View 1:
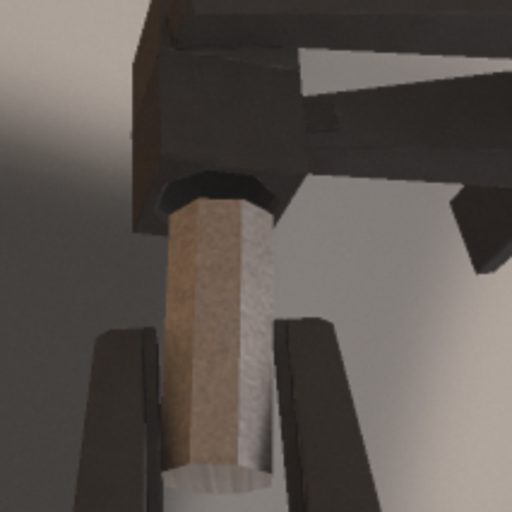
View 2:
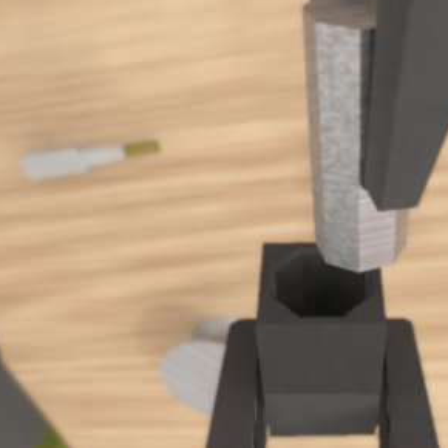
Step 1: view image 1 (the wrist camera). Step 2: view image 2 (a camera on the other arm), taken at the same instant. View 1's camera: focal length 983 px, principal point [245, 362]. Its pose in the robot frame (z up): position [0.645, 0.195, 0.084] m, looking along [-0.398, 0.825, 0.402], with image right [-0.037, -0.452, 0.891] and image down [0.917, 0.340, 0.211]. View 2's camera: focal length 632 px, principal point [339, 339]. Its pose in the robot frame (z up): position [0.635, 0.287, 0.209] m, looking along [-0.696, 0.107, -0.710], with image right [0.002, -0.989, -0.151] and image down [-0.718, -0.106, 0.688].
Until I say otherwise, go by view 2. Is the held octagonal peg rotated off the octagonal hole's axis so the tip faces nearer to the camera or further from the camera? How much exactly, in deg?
nearer, 3 degrees
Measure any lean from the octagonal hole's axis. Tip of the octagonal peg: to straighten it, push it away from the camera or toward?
Away
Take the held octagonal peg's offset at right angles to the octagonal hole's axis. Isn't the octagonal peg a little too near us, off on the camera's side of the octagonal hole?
No
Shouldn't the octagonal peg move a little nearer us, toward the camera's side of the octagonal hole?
Yes
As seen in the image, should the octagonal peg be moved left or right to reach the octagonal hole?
Left
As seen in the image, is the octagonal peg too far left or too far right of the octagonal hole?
Too far right
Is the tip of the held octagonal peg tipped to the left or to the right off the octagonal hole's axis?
right
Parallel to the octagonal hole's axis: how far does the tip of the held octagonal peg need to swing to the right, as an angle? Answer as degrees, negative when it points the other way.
-2
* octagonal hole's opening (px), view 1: [216, 206]
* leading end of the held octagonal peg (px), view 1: [222, 225]
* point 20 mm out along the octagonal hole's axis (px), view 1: [221, 338]
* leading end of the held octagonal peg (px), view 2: [360, 242]
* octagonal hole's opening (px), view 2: [320, 280]
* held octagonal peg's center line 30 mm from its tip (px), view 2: [362, 42]
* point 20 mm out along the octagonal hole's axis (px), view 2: [319, 174]
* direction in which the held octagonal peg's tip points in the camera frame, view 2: [0.02, 0.69, 0.72]
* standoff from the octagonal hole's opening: 6.8 mm
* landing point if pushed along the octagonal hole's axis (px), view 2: [359, 275]
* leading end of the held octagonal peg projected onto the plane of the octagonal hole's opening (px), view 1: [220, 180]
